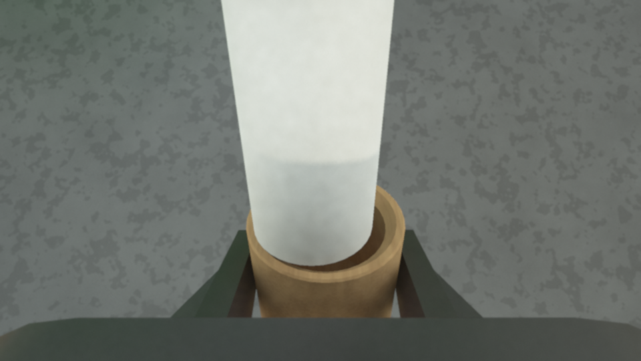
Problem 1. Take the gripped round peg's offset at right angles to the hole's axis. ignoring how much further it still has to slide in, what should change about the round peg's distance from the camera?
make it farther
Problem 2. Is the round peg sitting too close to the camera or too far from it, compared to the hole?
Too close
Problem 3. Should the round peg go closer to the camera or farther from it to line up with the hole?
Farther
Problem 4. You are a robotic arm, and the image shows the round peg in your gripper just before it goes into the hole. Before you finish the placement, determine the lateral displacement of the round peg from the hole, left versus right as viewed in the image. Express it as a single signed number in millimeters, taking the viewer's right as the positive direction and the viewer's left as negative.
-3 mm
